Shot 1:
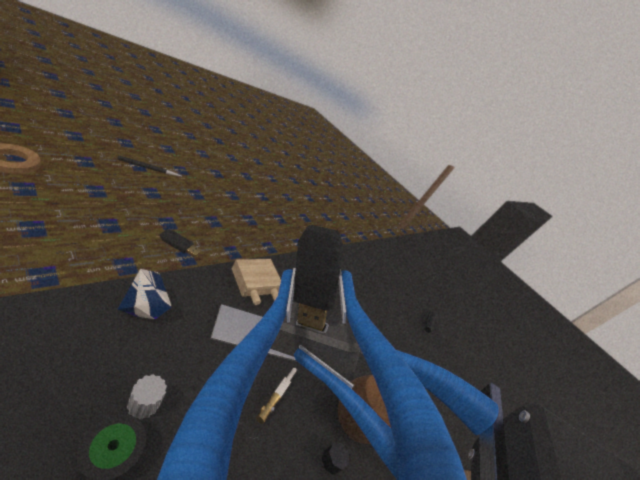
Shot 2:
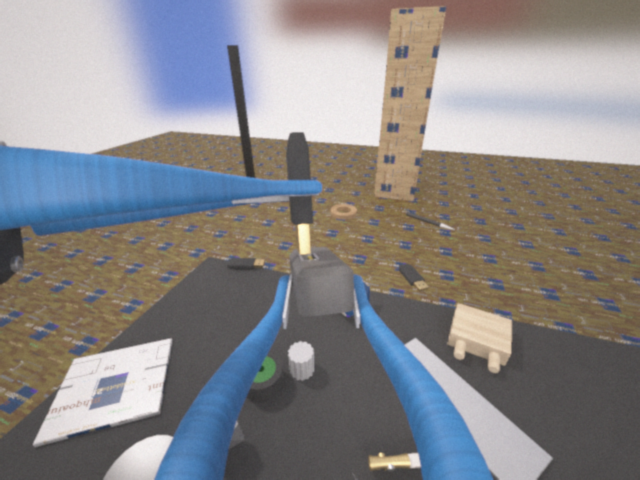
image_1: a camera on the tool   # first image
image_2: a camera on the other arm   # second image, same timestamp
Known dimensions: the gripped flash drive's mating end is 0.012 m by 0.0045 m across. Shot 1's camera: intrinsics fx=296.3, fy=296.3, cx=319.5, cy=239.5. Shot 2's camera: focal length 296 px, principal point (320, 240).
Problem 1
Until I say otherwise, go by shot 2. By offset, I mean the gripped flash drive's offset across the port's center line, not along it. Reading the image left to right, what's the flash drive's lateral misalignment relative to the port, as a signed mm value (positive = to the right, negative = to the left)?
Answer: -1.8 mm
